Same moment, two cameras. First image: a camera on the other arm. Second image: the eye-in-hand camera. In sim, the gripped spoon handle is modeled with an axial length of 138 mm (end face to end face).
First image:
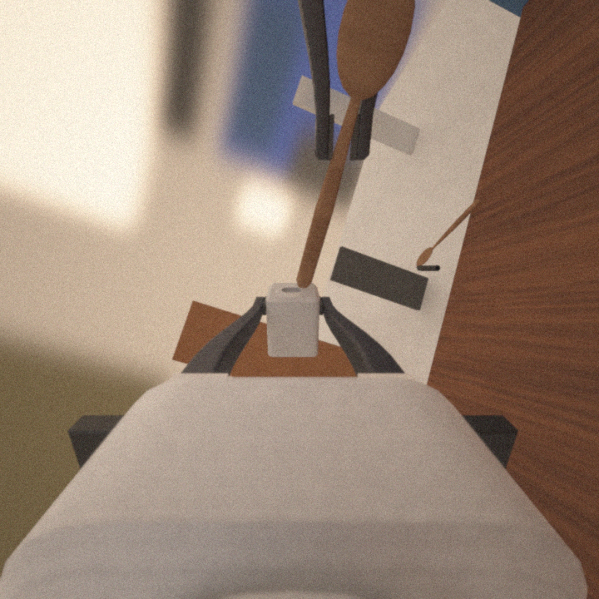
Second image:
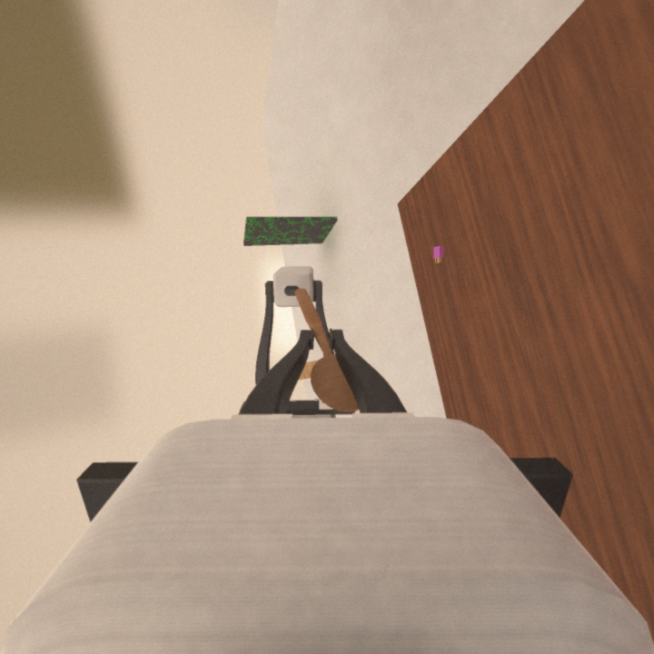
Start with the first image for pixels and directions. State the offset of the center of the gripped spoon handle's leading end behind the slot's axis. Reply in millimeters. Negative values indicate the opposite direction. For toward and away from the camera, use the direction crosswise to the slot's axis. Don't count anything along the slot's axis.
0.8
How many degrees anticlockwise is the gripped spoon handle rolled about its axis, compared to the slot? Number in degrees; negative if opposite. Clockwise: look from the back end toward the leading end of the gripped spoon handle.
4
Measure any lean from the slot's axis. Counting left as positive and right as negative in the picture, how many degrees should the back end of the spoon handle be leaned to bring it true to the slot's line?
13°
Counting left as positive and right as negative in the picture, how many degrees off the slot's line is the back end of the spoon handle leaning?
-13°
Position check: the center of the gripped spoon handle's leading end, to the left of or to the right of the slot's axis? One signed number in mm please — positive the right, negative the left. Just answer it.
6.7
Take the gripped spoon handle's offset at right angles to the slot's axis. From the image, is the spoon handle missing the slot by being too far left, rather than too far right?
No
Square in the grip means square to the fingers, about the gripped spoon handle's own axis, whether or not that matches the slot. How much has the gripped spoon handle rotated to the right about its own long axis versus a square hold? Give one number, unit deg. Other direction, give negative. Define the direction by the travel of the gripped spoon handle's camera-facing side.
3
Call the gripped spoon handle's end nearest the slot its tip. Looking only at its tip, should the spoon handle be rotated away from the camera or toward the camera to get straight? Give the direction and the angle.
Toward the camera, 11°
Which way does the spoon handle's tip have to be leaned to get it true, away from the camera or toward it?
Toward
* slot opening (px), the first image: (291, 289)
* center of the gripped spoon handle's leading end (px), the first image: (302, 286)
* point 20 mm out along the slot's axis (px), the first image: (291, 258)
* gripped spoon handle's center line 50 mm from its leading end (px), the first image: (325, 207)
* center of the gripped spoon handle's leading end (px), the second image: (299, 290)
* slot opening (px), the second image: (292, 290)
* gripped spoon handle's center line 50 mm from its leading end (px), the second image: (312, 317)
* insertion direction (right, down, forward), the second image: [0.00, -0.30, 0.95]
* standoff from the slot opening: 1.9 mm
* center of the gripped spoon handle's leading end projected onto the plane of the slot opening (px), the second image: (300, 290)
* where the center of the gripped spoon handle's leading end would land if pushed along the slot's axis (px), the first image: (302, 289)
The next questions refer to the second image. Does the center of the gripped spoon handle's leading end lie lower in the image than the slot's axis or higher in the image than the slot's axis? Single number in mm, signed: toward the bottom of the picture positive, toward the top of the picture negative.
-0.7
